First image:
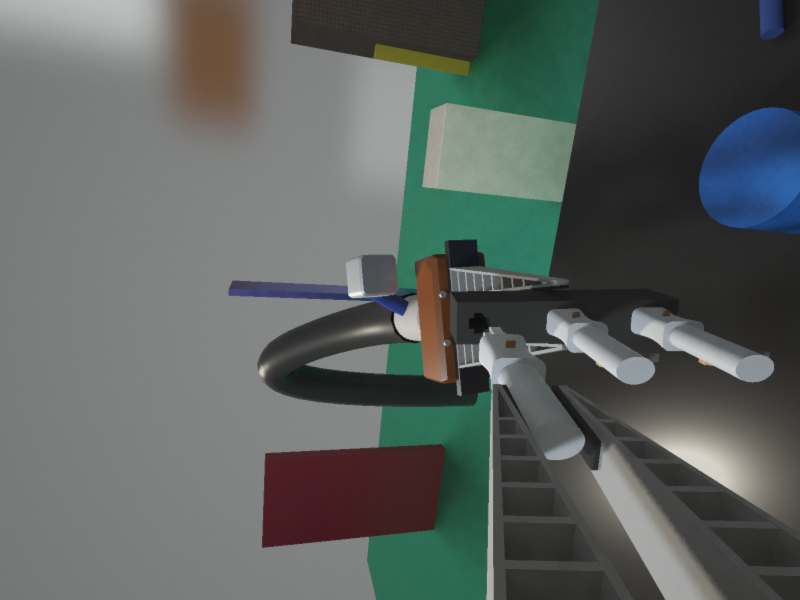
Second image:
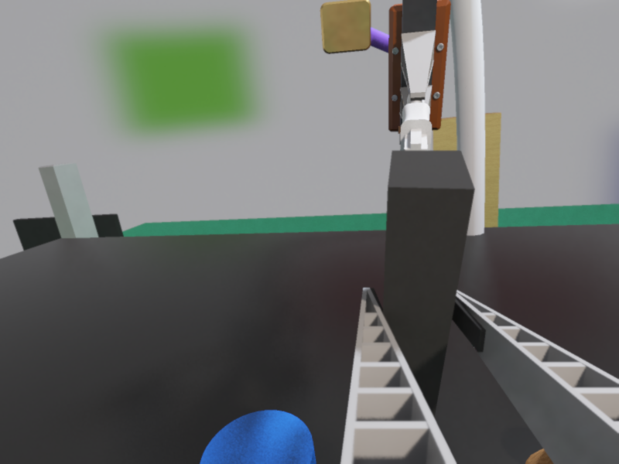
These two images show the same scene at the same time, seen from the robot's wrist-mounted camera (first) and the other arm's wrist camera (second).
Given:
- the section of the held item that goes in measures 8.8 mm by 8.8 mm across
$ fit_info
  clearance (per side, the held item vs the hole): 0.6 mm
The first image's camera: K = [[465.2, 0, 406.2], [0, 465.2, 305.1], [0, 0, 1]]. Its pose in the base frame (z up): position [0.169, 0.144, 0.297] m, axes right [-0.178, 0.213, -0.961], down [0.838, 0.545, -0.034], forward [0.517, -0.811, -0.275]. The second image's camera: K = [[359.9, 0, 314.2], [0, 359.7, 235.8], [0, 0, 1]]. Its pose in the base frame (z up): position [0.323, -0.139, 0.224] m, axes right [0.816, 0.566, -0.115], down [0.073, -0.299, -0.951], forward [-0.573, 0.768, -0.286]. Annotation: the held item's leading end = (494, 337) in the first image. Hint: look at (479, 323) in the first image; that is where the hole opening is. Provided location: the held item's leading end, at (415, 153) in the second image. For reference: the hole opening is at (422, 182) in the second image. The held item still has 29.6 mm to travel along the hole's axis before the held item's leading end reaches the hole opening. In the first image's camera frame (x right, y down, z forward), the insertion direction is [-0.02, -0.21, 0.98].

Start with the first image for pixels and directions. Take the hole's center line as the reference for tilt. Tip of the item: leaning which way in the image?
Right

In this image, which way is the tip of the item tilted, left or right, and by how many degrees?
Right, 1.9 degrees

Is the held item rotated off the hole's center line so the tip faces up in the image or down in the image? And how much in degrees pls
0.7° up

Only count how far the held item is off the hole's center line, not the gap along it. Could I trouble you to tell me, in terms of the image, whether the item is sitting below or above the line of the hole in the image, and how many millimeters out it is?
Above, 1.8 mm

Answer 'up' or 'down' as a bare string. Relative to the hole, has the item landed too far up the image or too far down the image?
up
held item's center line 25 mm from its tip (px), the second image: (415, 133)
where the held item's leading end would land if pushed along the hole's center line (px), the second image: (417, 184)
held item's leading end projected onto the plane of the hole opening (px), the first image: (481, 319)
